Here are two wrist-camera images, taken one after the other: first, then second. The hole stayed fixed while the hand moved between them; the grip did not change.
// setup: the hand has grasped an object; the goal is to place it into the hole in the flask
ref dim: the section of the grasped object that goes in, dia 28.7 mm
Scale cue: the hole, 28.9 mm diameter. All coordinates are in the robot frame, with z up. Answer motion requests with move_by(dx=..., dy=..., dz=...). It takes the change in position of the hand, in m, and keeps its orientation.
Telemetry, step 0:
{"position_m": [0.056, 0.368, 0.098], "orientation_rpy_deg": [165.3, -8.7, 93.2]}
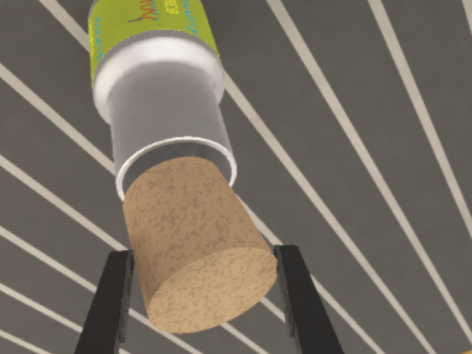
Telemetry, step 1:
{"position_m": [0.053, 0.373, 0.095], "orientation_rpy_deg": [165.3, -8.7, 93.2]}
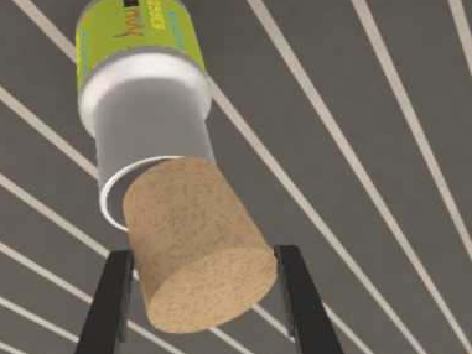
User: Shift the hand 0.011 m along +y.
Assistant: move_by(dx=0.000, dy=0.011, dz=0.000)
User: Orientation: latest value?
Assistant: [165.3, -8.7, 93.2]
